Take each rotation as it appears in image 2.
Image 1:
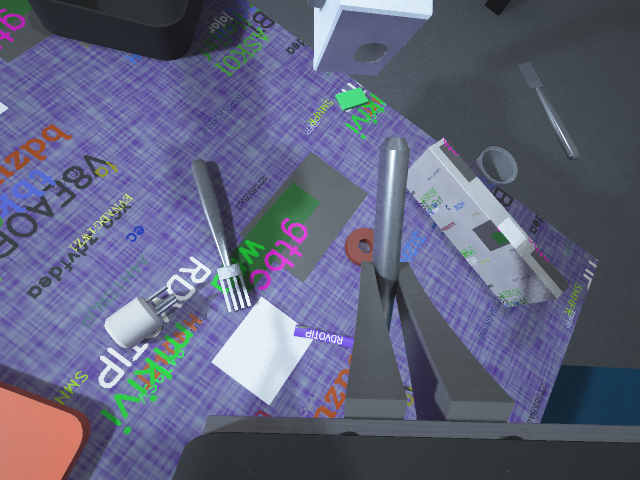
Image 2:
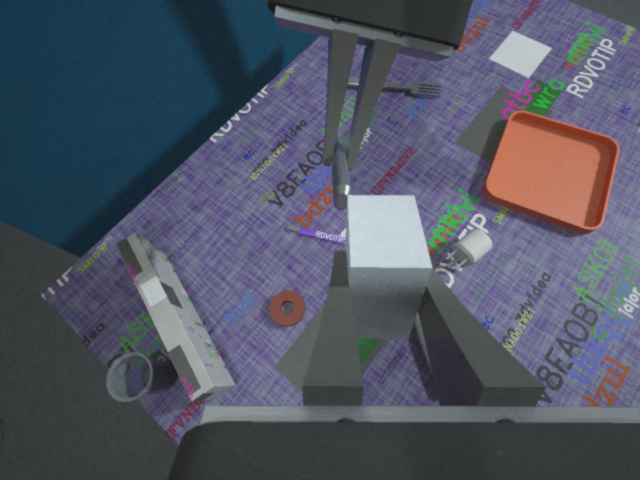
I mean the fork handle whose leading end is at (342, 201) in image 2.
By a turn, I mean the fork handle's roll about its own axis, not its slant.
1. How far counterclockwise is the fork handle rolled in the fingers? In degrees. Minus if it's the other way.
+9
